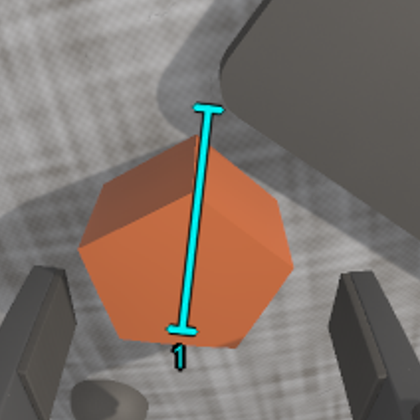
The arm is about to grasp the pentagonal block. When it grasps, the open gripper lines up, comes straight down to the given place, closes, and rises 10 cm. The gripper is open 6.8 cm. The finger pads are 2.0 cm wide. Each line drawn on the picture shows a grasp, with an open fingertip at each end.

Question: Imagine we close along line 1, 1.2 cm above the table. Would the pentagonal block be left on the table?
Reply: No.
